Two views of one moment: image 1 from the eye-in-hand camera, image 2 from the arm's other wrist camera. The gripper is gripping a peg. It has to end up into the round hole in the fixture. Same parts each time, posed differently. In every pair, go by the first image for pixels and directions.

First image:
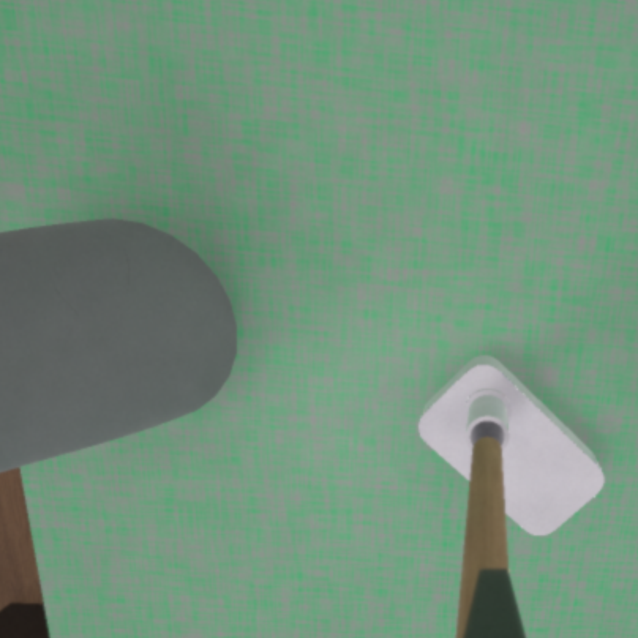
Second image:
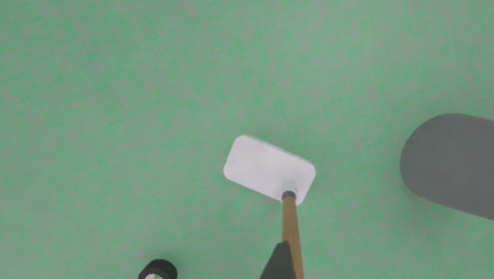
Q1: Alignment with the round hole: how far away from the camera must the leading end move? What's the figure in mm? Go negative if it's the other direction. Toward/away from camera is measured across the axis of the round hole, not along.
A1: 0.0
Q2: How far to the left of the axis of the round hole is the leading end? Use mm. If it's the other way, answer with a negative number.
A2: 0.0
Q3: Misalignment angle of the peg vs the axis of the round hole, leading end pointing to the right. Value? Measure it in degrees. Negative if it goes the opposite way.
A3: 0
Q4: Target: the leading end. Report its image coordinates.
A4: (487, 450)

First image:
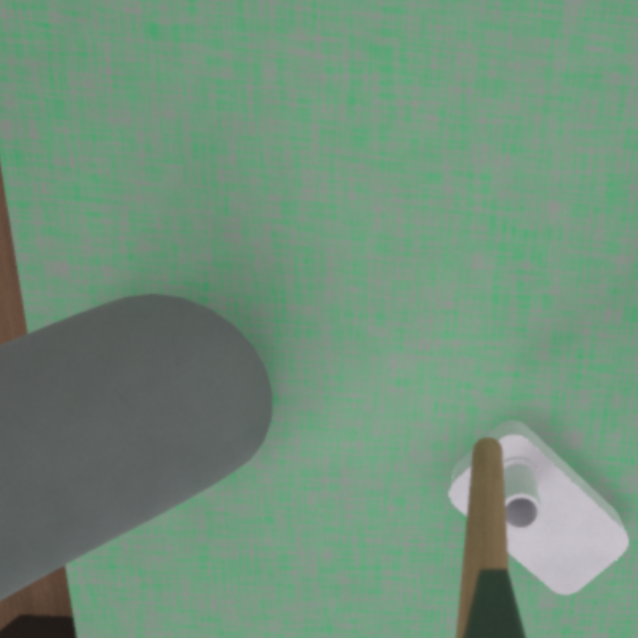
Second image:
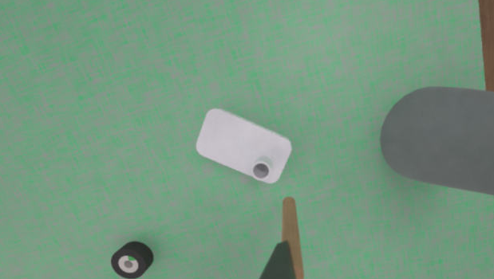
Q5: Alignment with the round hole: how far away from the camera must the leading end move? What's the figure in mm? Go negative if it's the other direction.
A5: +30.7
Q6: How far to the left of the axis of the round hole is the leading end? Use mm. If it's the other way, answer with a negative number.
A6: +10.6
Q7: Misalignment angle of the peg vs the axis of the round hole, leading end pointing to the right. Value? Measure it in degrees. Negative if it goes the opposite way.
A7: 0
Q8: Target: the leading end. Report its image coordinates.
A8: (487, 451)

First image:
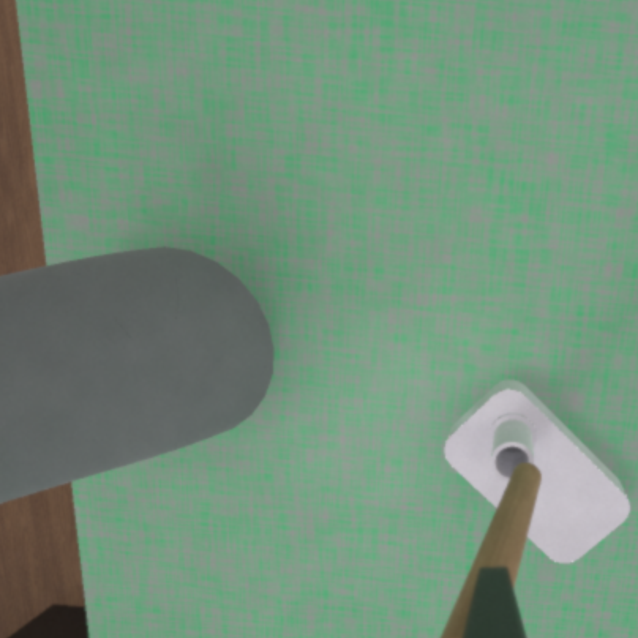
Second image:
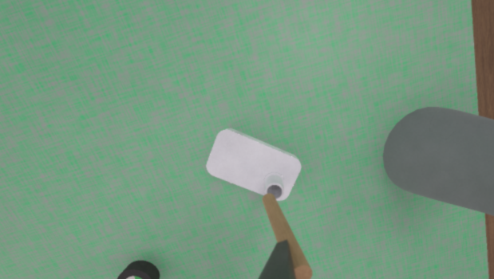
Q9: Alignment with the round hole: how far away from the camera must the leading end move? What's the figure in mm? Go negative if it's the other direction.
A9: -0.1
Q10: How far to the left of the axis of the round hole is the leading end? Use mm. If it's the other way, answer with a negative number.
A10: -5.1
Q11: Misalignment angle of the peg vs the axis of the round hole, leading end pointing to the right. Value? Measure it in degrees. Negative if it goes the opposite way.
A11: +9
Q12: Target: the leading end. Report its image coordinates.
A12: (526, 476)

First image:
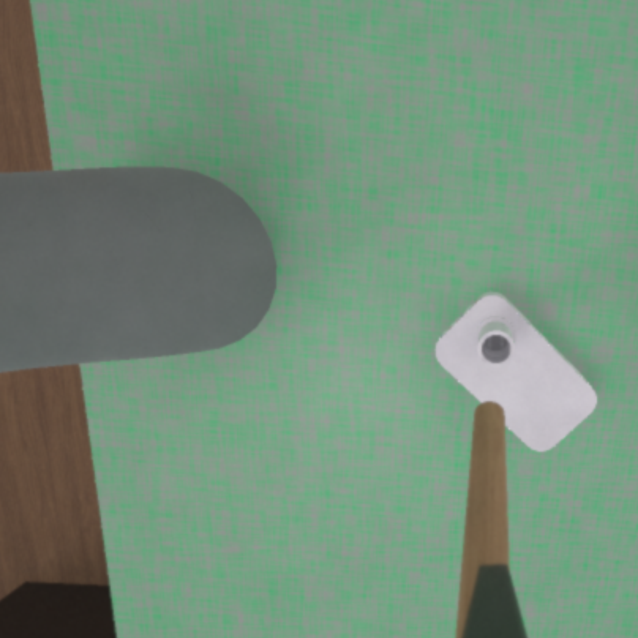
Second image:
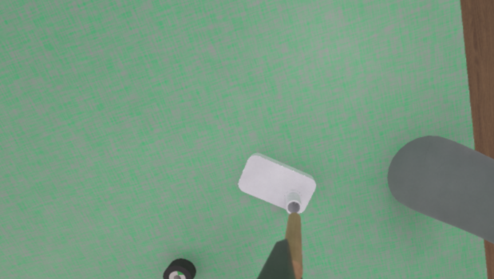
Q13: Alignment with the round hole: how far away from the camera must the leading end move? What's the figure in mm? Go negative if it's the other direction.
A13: -10.9
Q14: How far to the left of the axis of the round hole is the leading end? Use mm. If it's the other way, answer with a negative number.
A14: +3.1
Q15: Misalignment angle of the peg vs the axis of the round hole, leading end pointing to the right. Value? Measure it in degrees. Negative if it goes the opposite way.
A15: +1
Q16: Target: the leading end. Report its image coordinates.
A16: (489, 414)

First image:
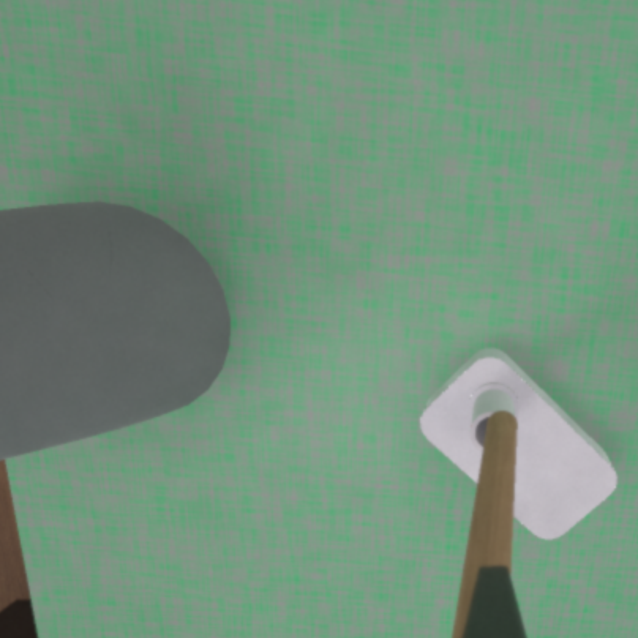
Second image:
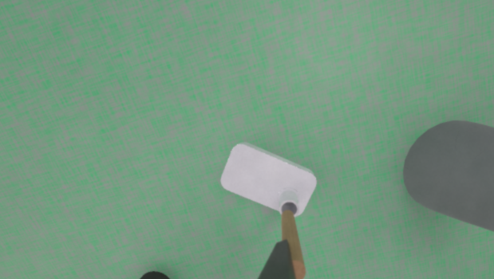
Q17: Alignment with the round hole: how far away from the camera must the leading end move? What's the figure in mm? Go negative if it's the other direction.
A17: +4.2
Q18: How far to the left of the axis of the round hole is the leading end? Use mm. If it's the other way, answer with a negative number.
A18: -3.1
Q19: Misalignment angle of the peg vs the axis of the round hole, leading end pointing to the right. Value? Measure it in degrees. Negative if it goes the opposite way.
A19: +4
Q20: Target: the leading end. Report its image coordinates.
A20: (502, 423)

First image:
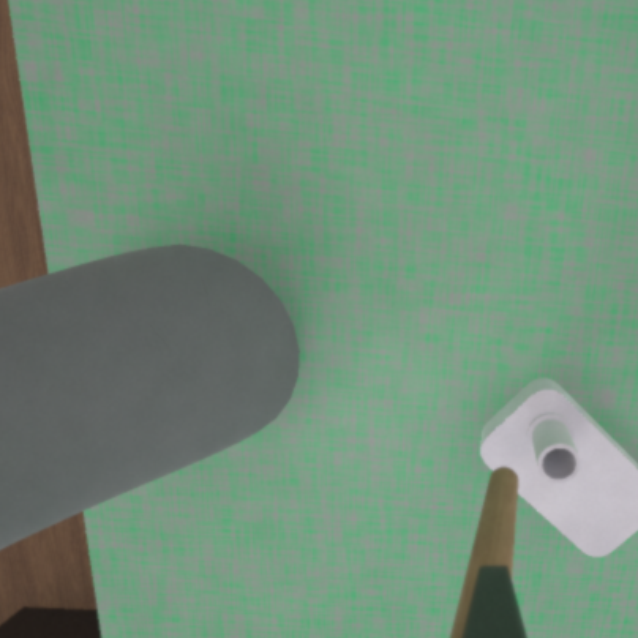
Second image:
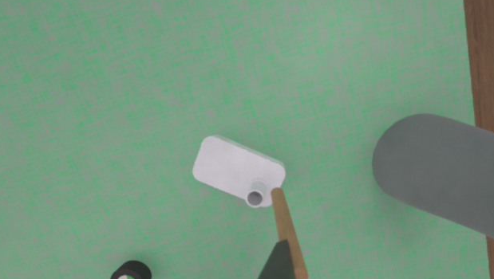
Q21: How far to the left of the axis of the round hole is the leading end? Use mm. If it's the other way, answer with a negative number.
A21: +20.5
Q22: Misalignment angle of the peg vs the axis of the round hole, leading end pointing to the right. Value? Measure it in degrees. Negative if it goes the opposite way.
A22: +3
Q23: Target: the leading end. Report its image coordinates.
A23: (504, 481)
